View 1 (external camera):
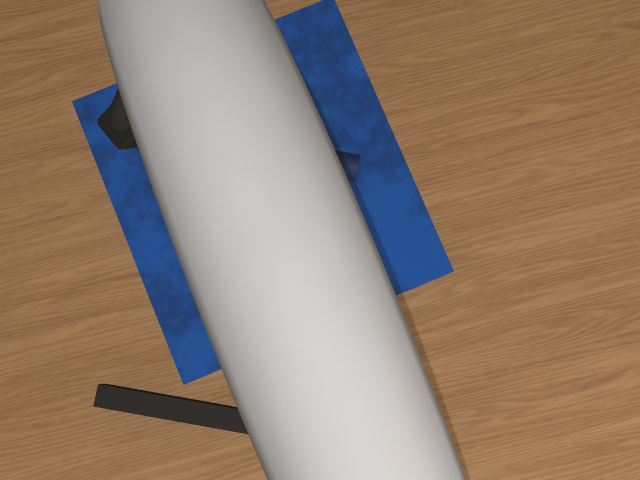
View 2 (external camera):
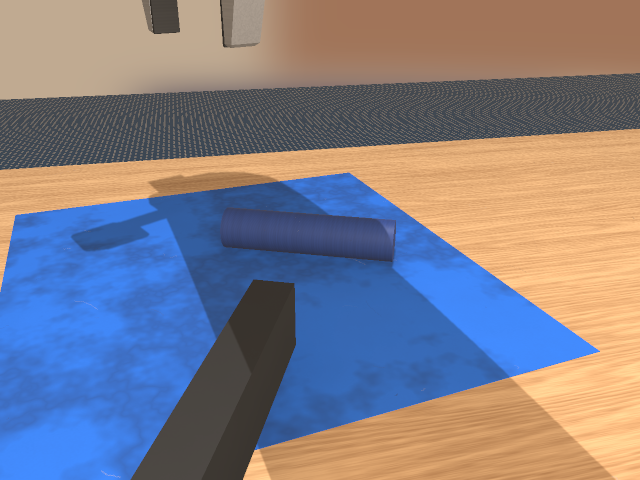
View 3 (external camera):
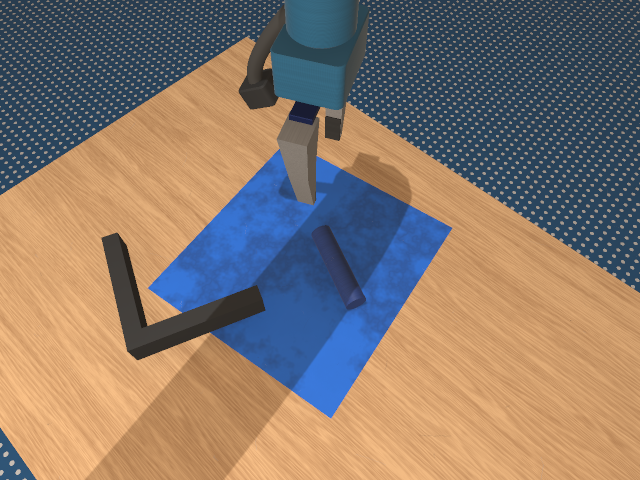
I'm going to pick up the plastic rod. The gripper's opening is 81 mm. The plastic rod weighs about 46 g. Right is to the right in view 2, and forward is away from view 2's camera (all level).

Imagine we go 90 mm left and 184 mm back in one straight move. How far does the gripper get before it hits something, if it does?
All the way
